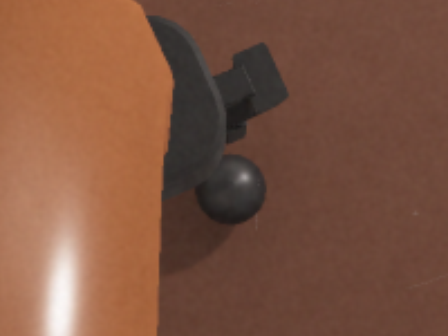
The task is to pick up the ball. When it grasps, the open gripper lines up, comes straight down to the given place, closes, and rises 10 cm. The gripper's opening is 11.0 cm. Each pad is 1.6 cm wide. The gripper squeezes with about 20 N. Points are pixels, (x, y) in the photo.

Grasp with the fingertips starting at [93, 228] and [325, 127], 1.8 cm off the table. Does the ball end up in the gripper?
Yes
